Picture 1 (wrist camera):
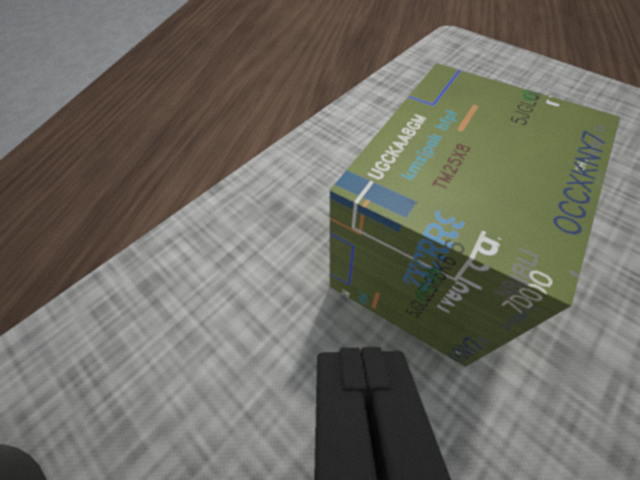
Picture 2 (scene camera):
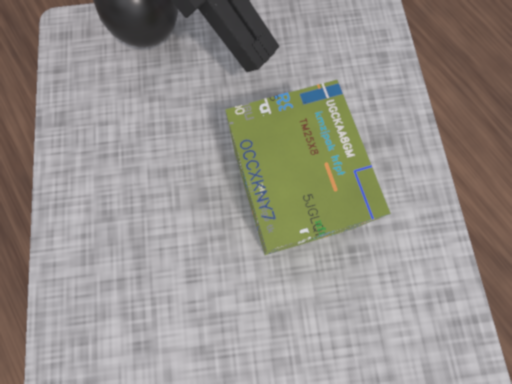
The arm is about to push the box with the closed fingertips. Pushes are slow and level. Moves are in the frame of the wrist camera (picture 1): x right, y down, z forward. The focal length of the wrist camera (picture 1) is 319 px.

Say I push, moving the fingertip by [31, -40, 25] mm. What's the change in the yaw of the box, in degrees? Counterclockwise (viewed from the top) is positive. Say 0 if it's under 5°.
0

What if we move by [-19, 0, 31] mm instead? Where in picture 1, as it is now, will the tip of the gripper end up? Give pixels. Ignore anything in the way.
[303, 346]

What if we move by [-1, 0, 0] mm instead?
[357, 379]

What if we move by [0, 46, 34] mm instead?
[350, 454]

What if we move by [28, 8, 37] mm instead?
[413, 359]

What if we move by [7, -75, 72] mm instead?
[356, 183]

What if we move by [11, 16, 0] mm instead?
[394, 428]

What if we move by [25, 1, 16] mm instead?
[421, 362]

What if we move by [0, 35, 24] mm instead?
[352, 442]
